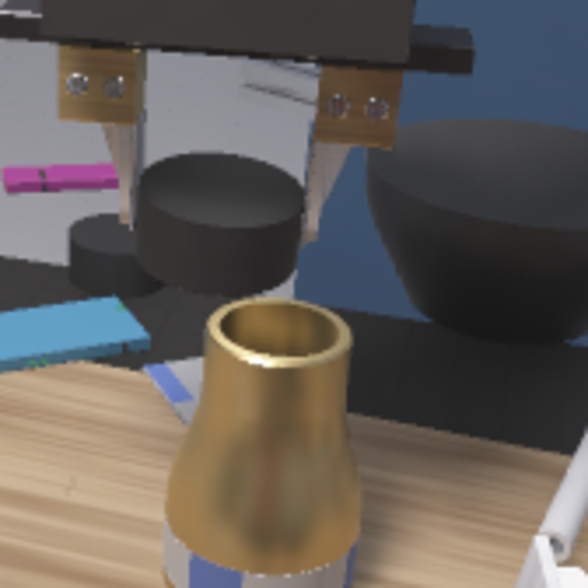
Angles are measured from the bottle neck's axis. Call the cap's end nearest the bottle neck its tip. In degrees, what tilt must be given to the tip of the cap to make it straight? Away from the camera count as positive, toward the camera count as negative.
-5°
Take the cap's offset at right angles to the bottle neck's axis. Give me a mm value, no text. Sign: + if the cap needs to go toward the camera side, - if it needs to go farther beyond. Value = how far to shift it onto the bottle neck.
13.7
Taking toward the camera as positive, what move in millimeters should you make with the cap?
13.7 mm
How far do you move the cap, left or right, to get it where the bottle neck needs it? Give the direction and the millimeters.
15.8 mm right
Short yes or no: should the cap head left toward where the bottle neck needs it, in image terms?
No
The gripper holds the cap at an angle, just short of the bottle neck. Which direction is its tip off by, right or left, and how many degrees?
Left, 3 degrees
